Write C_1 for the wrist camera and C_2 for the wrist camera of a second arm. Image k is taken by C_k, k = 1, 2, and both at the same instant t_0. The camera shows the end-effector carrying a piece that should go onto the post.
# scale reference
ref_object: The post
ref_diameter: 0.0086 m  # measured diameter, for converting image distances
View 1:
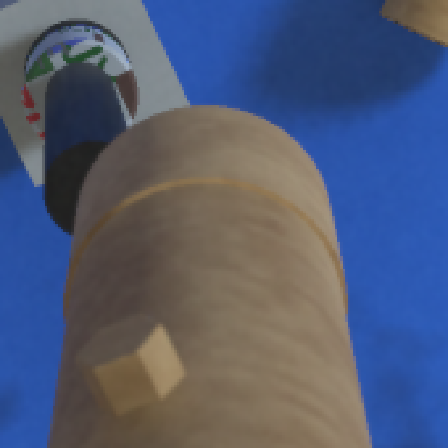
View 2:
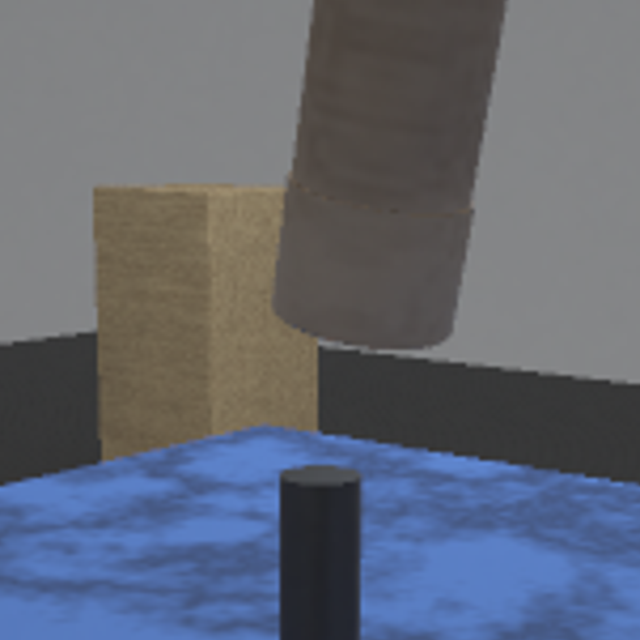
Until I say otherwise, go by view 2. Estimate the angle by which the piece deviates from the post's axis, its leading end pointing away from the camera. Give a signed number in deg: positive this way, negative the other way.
11.0
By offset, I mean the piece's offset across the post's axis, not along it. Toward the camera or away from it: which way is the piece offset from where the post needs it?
Away
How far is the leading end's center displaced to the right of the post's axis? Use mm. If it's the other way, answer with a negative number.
4
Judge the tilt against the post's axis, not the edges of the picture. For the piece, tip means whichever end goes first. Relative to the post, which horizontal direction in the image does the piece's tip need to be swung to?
Right
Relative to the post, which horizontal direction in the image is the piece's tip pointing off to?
Left
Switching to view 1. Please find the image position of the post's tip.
(94, 191)
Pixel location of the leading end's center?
(203, 223)
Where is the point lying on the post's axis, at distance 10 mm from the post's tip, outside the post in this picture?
(97, 215)
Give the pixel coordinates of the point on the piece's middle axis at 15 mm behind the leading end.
(205, 316)
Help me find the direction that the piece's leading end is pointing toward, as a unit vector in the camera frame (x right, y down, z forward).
[0.00, -0.35, 0.94]
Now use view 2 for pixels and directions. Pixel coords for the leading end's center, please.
(362, 318)
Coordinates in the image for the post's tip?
(320, 474)
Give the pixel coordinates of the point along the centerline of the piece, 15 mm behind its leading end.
(383, 177)
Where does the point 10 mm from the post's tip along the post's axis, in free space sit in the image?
(321, 378)
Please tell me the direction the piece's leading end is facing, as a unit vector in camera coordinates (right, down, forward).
[-0.15, 0.90, 0.41]
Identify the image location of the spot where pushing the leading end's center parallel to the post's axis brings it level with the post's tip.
(360, 460)
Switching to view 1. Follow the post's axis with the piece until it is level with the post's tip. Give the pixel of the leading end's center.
(186, 185)
